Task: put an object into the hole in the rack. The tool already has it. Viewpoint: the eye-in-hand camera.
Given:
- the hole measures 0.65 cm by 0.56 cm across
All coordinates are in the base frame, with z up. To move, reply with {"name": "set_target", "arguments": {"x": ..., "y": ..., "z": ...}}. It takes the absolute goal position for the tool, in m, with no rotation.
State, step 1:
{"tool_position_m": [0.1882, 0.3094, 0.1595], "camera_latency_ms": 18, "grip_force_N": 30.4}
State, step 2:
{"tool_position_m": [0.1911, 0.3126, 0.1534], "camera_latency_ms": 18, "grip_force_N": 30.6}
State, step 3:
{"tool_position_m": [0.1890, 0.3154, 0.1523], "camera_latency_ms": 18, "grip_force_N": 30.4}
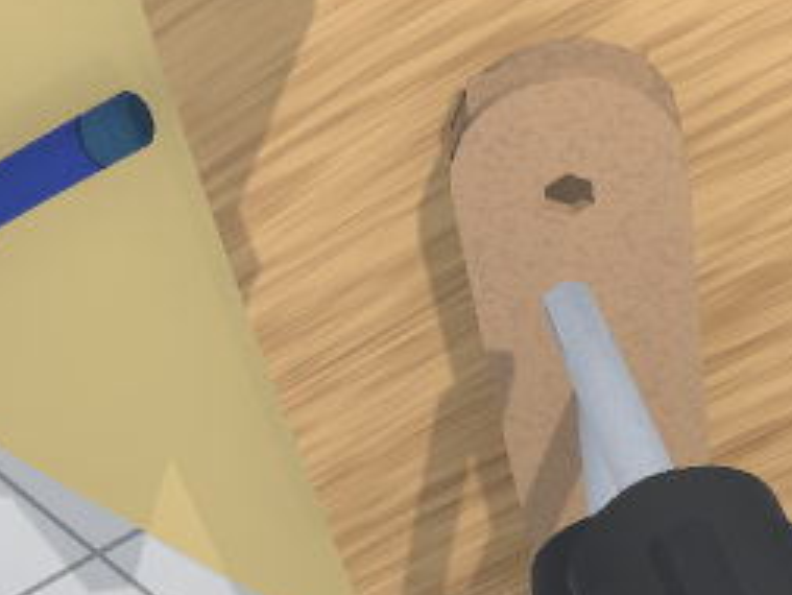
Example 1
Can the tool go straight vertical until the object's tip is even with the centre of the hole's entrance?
{"name": "set_target", "arguments": {"x": 0.1890, "y": 0.3154, "z": 0.1356}}
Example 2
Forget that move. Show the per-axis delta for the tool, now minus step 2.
[-0.0021, 0.0028, -0.0011]
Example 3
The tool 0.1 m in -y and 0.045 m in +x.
{"name": "set_target", "arguments": {"x": 0.2340, "y": 0.2154, "z": 0.1523}}
